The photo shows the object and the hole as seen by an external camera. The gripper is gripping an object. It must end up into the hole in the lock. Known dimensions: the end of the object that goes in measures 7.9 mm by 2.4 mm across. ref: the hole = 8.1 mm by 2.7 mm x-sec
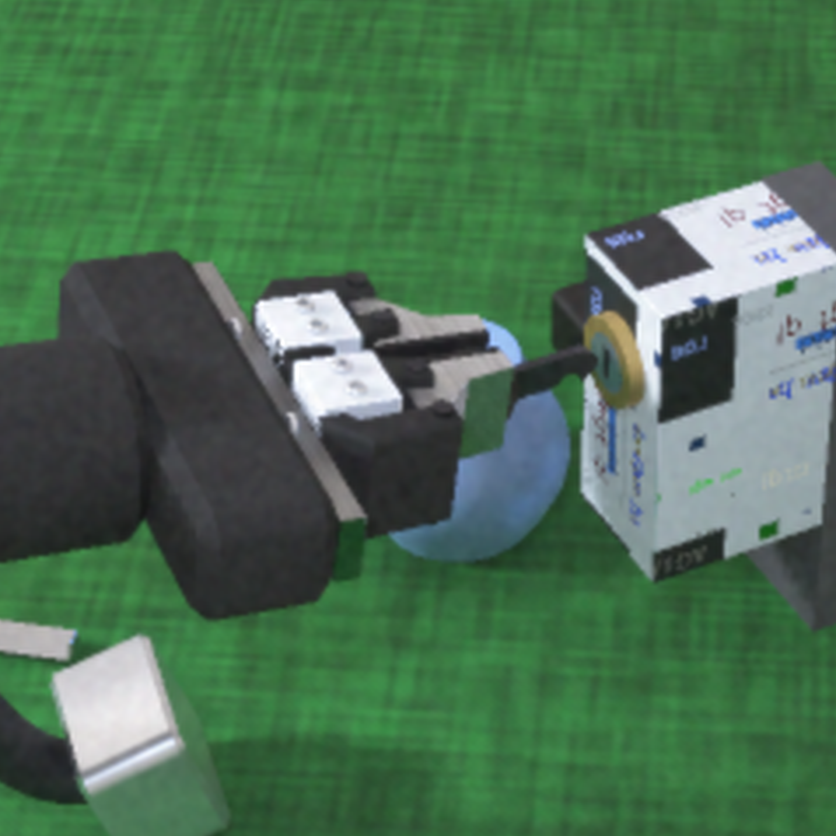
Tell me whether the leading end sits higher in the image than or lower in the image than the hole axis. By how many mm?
Higher, 1.7 mm
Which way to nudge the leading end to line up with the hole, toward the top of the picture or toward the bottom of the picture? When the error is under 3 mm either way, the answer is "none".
none
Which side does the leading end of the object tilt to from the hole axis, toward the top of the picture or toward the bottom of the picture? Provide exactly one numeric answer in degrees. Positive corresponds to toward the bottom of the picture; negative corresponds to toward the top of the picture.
0
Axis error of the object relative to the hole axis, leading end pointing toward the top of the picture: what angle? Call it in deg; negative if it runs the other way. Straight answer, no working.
0
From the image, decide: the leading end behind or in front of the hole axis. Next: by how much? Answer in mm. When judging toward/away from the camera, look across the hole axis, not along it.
In front, 0.3 mm
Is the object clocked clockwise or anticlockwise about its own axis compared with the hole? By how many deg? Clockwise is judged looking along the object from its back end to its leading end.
Hard to tell from this view: somewhere between 37 degrees clockwise and 8 degrees anticlockwise. I'd look again from closer, or from another side.
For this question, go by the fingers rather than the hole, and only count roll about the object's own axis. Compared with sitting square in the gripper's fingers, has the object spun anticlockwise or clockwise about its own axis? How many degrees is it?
Unclear from this view: probably between 21 degrees clockwise and 24 degrees anticlockwise. A closer look or another angle would help.
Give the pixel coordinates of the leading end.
[595, 358]
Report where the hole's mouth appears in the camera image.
[606, 362]
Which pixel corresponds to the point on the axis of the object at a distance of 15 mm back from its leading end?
[533, 377]
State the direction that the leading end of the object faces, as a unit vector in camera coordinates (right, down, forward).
[0.86, -0.28, 0.42]
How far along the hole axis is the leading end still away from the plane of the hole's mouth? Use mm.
2.4 mm
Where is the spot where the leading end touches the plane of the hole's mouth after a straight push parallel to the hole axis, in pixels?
[604, 355]
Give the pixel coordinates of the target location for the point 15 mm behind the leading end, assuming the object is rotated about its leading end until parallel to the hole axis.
[533, 377]
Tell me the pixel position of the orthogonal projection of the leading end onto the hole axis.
[596, 366]
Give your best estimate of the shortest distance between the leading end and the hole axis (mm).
1.7 mm
